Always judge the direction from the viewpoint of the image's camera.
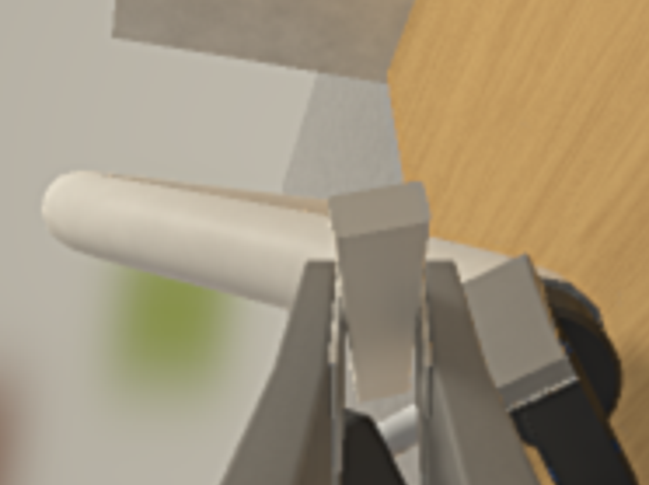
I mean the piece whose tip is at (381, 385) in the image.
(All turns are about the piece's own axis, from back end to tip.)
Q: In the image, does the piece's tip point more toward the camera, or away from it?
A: away

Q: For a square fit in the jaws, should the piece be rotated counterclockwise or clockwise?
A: clockwise

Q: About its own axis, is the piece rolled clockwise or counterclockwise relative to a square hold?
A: counterclockwise
